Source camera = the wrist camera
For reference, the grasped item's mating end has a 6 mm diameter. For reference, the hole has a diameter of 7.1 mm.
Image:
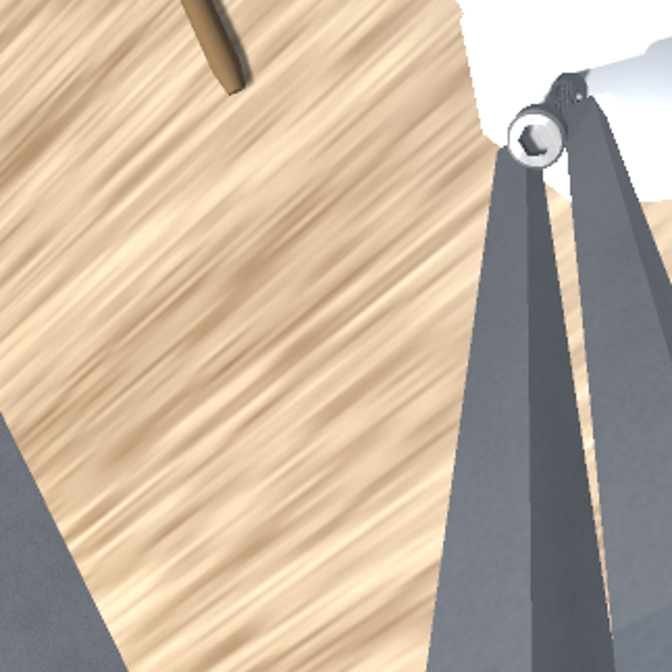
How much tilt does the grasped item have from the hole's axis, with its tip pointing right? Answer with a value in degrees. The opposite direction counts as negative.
-8
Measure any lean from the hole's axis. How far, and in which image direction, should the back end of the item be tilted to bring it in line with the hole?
8° to the left
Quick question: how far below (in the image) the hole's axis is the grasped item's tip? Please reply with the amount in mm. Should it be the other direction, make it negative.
-0.2
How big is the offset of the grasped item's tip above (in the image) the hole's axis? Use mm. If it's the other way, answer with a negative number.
0.2
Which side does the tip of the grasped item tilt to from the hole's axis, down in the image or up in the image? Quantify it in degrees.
down, 5 degrees
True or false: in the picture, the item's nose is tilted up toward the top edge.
False
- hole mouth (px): [570, 88]
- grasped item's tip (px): [562, 93]
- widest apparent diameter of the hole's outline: 36 px
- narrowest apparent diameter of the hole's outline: 33 px
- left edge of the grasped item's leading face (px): [547, 92]
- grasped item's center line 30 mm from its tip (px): [542, 127]
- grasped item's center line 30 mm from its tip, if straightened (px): [518, 142]
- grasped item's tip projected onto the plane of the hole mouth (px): [567, 87]
